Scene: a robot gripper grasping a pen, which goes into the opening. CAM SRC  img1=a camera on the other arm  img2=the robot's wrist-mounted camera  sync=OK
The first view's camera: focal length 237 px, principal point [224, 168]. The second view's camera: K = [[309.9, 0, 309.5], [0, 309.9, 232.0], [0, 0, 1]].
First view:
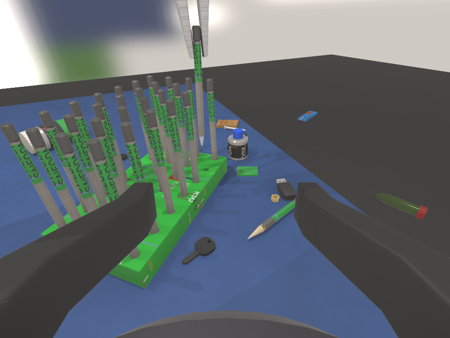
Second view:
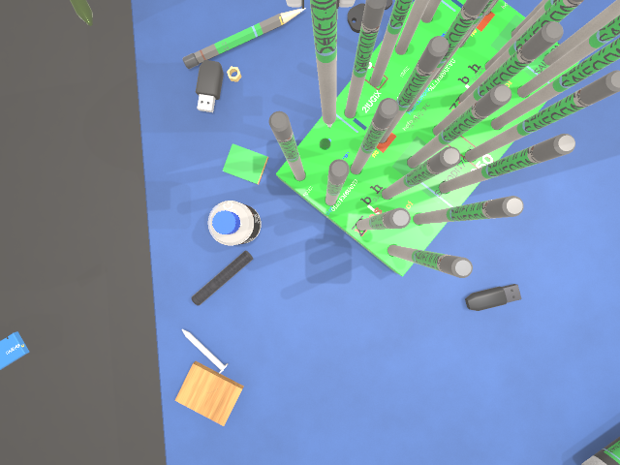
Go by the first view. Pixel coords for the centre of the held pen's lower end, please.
[202, 147]
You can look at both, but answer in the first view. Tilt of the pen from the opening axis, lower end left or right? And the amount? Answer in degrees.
left, 2°
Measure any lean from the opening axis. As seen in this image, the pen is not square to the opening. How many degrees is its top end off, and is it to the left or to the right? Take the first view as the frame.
2 degrees, to the right
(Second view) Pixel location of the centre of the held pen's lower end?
[329, 127]
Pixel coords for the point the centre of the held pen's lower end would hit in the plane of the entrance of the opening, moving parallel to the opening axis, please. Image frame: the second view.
[328, 143]
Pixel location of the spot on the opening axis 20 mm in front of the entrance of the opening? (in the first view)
[204, 156]
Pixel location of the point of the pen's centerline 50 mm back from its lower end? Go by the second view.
[328, 92]
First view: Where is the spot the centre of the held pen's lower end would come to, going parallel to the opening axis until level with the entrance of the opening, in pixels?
[204, 169]
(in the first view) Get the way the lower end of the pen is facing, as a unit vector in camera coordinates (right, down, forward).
[-0.01, 0.85, 0.53]
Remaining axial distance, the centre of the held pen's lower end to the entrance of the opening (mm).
33.4 mm
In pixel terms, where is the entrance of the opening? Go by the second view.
[324, 143]
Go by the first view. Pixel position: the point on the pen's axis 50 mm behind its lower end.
[200, 109]
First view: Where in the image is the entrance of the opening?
[206, 169]
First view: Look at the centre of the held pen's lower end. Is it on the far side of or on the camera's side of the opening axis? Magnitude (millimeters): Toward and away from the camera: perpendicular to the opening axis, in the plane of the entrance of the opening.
camera's side, 0.9 mm
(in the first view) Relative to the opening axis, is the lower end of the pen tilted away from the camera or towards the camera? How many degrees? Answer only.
0°
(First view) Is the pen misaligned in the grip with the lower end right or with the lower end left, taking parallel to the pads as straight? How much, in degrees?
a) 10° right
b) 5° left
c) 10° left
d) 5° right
b
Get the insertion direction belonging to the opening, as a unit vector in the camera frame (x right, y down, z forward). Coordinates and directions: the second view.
[0.04, 0.00, 1.00]
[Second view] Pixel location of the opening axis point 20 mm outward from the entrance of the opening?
[325, 135]
